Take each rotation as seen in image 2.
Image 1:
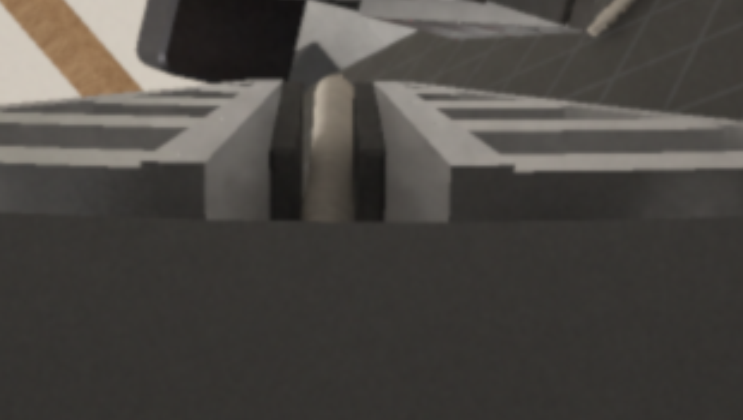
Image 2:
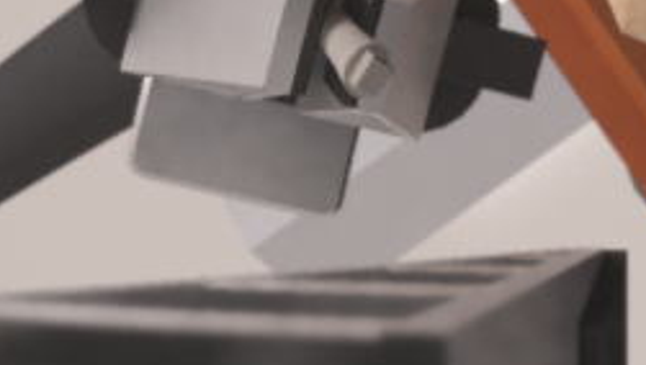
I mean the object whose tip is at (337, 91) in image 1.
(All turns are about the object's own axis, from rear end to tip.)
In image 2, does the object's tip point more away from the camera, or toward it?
toward

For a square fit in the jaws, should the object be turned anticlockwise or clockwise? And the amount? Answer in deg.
anticlockwise, 17 degrees
